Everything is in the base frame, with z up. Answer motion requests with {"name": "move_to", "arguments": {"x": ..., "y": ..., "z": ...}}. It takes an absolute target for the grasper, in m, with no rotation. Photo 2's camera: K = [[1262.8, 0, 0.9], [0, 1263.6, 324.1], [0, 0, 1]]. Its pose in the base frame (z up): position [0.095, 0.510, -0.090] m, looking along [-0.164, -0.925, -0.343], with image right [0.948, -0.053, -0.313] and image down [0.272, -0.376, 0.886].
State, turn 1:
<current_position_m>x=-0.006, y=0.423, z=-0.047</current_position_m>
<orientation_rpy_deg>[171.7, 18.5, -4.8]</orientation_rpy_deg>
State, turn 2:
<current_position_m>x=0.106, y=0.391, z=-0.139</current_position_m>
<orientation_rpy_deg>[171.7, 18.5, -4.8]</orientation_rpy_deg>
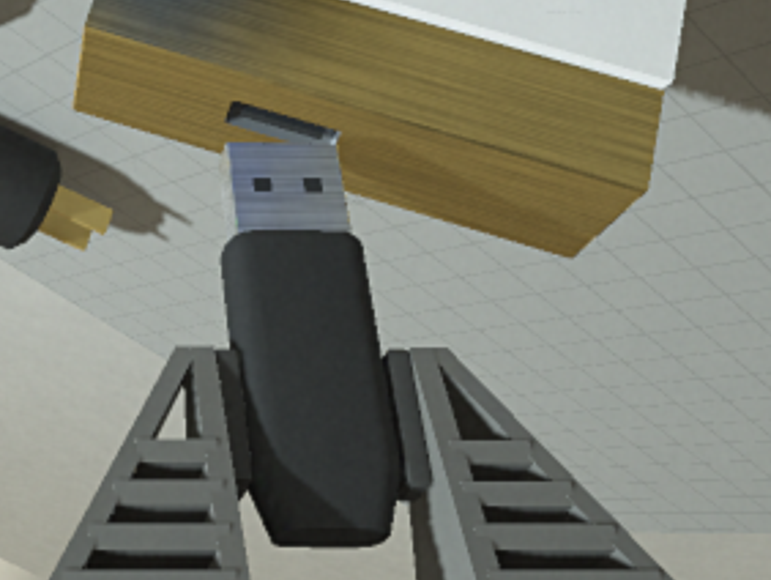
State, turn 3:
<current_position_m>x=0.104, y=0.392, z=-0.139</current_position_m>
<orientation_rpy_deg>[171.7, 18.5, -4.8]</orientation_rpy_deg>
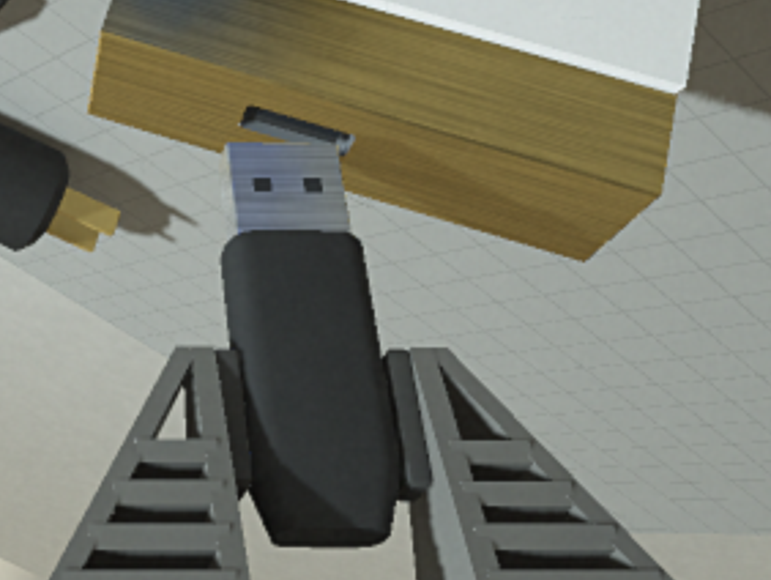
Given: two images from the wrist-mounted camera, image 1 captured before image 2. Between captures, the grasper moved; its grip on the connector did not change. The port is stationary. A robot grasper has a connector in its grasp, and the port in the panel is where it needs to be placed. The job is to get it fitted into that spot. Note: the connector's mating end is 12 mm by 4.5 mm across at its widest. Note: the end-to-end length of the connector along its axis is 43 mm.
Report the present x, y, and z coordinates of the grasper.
x=0.104, y=0.392, z=-0.139
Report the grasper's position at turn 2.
x=0.106, y=0.391, z=-0.139
